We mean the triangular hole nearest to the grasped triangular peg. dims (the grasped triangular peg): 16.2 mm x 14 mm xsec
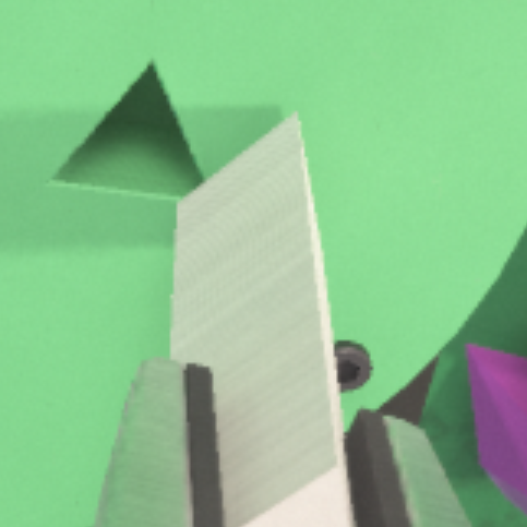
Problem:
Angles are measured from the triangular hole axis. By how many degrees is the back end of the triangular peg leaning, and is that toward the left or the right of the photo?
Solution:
2°, toward the left.

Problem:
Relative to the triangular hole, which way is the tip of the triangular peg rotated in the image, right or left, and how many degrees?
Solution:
Right, 2 degrees

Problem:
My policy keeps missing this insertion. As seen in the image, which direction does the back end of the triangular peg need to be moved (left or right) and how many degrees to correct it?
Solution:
Right, 2 degrees

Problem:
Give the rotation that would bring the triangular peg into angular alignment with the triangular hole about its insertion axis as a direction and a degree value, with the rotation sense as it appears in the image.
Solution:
anticlockwise 10 deg

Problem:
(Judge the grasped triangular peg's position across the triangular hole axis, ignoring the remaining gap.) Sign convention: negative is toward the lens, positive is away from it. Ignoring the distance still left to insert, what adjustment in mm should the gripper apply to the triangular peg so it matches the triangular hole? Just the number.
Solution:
-5

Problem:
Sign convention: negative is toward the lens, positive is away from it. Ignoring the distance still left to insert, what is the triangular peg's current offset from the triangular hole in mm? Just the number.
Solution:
5

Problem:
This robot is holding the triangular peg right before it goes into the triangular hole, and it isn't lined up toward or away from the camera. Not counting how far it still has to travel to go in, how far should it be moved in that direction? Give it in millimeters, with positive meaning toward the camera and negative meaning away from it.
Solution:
+5 mm

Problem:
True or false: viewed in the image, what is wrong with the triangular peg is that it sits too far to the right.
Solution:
True

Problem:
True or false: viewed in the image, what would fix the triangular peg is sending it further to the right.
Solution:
False
